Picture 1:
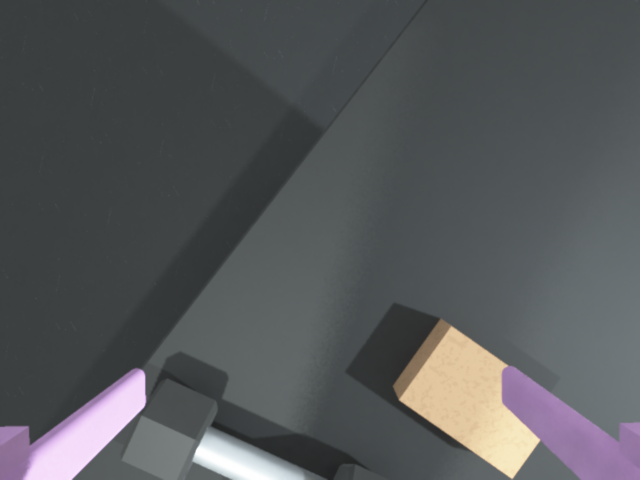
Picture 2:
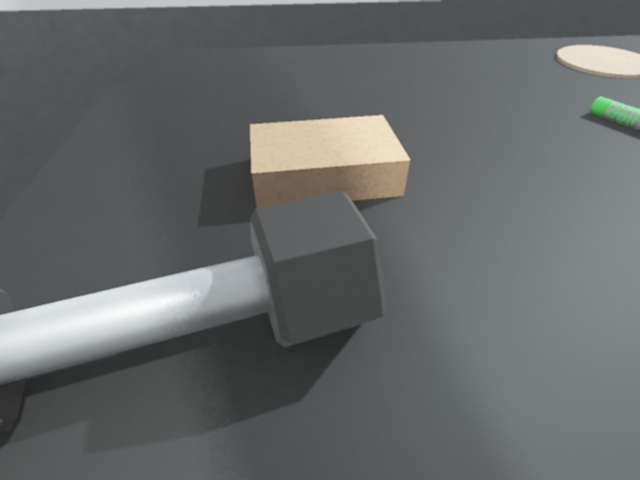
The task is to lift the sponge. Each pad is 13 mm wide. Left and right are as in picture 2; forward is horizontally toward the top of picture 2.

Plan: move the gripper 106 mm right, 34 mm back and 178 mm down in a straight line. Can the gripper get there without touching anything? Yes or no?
No
